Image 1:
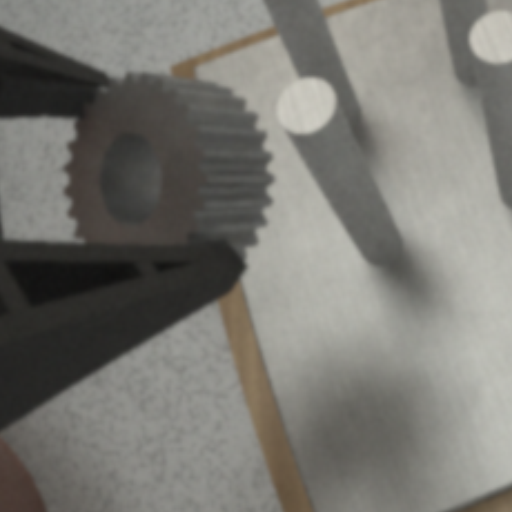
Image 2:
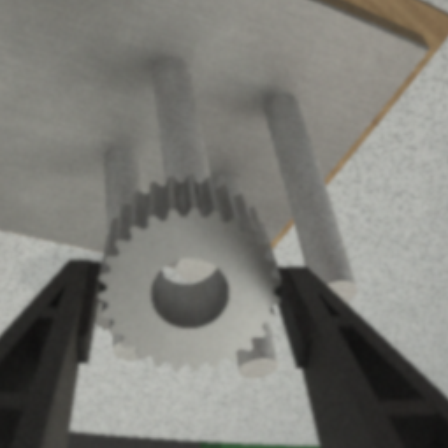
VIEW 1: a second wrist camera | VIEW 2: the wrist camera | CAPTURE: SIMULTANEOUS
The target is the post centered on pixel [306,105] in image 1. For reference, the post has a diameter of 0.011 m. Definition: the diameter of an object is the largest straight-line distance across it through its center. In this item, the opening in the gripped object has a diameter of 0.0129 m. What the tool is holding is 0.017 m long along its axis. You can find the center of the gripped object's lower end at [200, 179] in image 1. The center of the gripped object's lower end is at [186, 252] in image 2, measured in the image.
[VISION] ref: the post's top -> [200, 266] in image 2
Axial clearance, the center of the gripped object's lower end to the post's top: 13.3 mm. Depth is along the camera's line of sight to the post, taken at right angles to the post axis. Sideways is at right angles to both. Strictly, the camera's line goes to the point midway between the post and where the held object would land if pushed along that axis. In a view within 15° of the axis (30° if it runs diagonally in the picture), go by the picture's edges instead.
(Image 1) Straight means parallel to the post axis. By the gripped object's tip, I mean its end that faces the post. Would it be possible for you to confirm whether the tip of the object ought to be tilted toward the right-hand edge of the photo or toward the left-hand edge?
It ought to be tilted toward the left-hand edge.
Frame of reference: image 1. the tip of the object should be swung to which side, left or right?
left
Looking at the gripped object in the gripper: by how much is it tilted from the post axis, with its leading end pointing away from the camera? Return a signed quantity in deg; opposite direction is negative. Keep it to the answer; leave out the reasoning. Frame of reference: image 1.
+9
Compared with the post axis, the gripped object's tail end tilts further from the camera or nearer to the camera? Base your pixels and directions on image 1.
nearer
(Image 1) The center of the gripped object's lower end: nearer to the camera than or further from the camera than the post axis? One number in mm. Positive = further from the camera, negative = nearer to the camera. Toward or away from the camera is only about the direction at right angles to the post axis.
-7.9
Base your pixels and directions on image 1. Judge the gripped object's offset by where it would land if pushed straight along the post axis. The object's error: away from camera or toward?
Toward the camera.
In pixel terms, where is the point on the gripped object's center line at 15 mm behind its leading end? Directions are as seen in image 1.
[138, 179]
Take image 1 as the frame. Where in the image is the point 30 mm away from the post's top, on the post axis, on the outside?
[258, 7]
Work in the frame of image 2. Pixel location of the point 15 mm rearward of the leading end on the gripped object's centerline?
[189, 289]
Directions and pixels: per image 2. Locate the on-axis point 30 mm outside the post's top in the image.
[218, 388]
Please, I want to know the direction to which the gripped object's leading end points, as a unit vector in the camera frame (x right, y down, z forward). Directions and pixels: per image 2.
[0.02, -0.34, 0.94]
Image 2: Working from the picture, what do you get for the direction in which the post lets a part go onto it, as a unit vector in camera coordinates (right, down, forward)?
[-0.07, -0.74, 0.67]
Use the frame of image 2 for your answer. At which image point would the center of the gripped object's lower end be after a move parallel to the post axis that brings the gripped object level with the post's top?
[179, 198]
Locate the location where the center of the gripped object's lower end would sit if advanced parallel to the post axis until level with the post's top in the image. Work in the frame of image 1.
[228, 212]
